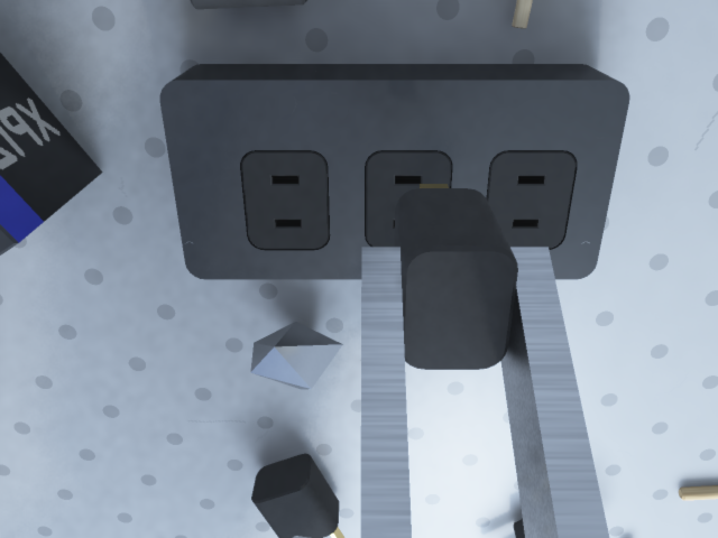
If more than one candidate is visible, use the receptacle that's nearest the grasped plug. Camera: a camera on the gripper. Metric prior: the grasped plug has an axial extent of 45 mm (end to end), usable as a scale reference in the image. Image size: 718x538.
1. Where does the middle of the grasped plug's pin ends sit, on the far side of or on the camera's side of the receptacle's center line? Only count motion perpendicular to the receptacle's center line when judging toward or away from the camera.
camera's side
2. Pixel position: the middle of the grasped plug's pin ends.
(431, 212)
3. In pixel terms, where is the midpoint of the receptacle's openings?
(407, 202)
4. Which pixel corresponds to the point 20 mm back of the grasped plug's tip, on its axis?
(441, 248)
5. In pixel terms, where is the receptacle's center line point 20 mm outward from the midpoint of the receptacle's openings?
(412, 232)
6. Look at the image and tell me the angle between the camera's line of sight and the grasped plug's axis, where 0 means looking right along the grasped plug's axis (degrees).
23
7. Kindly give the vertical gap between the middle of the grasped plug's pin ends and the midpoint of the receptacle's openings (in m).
0.0235
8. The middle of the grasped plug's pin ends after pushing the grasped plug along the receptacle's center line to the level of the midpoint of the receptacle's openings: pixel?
(423, 178)
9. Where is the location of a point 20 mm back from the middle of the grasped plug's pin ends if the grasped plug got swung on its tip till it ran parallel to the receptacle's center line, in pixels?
(441, 248)
